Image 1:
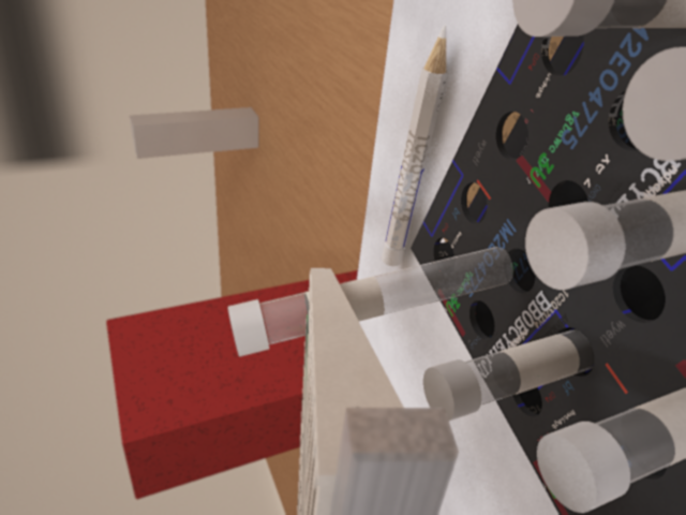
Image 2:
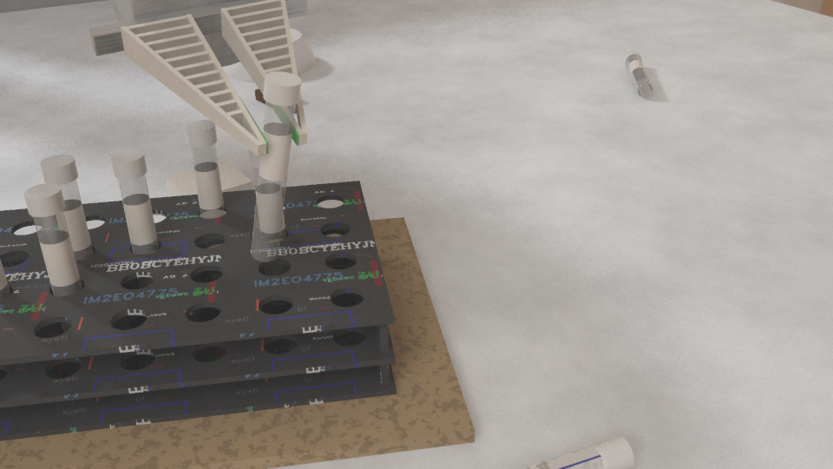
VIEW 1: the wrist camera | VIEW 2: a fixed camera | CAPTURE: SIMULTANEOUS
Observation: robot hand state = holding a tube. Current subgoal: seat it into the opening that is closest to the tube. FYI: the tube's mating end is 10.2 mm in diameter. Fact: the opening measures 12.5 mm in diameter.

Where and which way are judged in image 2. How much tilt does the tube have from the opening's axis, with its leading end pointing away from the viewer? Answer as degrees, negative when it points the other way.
5

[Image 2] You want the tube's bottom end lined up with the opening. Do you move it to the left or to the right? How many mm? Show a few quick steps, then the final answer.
Leading end at [264, 255], opening at [274, 267]
Gap along the axis ≈ 6.4 mm
Pushed straight in, it lands at [266, 269]
Its miss has a component of 8.7 px to the left
Scale that way ≈ 2.63 px/mm
Offset = 8.7 / 2.63 = 3.3 mm
Answer: 3.3 mm right

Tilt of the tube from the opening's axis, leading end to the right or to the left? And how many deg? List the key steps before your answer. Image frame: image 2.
Leading end at [264, 255]
50 mm back along its center line: [277, 137]
If it were straight, that would be at [250, 133]
The difference has a component of 25.9 px to the right
At about 2.89 px/mm, that's 25.9 / 2.89 = 9.0 mm
Its tail end leans asin(9.0 / 50) = 10° that way, so its leading end points to the left
Answer: 10 deg left
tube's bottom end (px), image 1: [503, 264]
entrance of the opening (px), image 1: [519, 270]
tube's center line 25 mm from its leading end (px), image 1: [416, 286]
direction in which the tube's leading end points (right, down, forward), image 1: [0.96, -0.22, 0.19]
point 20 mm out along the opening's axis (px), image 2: [269, 221]
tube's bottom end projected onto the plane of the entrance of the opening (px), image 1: [522, 260]

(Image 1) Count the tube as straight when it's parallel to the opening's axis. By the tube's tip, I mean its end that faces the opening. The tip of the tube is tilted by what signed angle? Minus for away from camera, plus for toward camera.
+11°

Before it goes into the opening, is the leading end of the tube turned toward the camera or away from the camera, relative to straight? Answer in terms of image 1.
toward
